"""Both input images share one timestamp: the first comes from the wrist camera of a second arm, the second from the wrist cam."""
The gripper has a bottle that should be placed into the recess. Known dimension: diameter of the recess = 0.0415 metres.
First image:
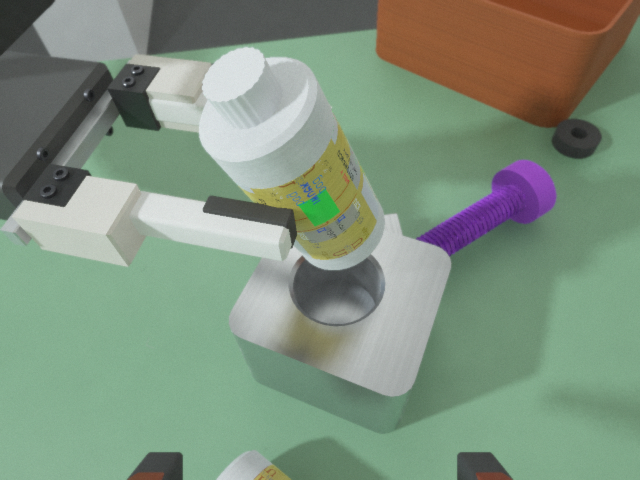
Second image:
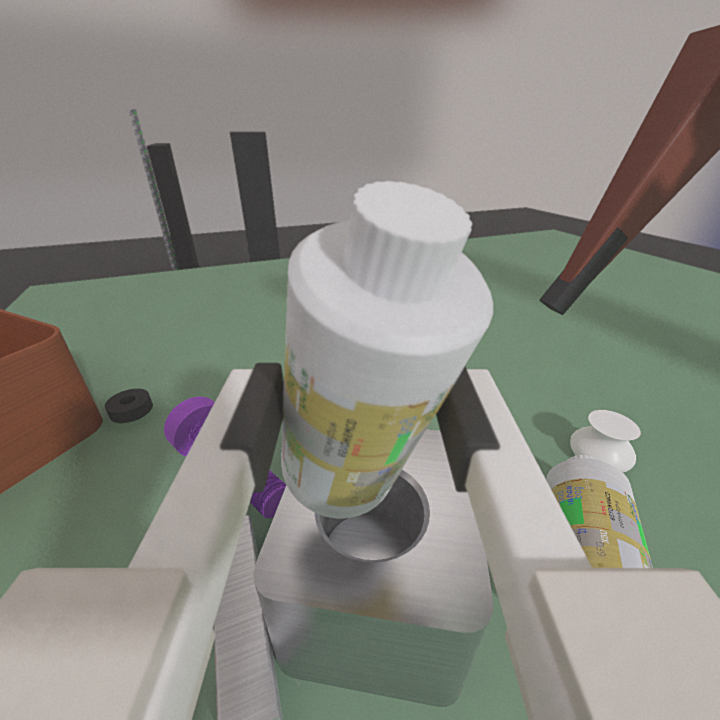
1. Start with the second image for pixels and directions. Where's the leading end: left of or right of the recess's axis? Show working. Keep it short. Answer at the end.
Leading end at (338, 461), recess at (371, 505)
Gap along the axis ≈ 24.8 mm
Pushed straight in, it lands at (340, 506)
Its miss has a component of 31.3 px left
Scale that way ≈ 2.53 px/mm
Offset = 31.3 / 2.53 = 12.4 mm
Answer: Left
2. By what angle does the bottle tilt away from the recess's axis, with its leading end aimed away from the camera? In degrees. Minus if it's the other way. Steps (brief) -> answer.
If it were straight, the bottle would be seen about 43° from end-on
It's seen about 27° from end-on
Its upper end leans 43 - 27 = 16° toward the camera, so its leading end points away from the camera
Answer: +16
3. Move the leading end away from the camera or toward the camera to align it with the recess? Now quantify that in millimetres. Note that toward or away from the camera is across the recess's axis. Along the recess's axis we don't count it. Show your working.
The second image: leading end at (338, 461), recess at (371, 505)
The first image: leading end at (341, 229), recess at (336, 281)
Let g be the gap along the axis, d the offset away from the second image's camera, and s the offset to the right in the second image
s ≈ -12.4 mm
In the second image it looks 14.0 mm out along the axis: 0.6 g + 0.8 d + 0.05 s = 14.0
In the first image it looks 2.8 mm across the axis (right is positive): 0.97 d - 0.24 s = 2.8
Solving: g = 24.6 mm, d = -0.2 mm
Answer: 0.2 mm away
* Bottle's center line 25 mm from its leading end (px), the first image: (321, 201)
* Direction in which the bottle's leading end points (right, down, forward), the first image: [0.36, 0.45, 0.82]
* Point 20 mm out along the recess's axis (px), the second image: (372, 470)
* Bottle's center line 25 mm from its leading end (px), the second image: (349, 425)
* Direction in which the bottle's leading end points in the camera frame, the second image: [-0.17, 0.65, 0.74]
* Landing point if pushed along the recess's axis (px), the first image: (341, 259)
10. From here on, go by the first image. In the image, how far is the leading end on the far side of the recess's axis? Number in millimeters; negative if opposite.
+12.1
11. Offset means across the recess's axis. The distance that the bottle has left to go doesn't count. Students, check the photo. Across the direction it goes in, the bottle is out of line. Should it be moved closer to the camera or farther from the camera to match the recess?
Closer
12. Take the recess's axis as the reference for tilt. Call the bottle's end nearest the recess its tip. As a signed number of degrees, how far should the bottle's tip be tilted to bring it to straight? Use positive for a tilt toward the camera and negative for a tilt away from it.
+6°
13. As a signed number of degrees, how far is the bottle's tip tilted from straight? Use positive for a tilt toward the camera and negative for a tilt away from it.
-6°
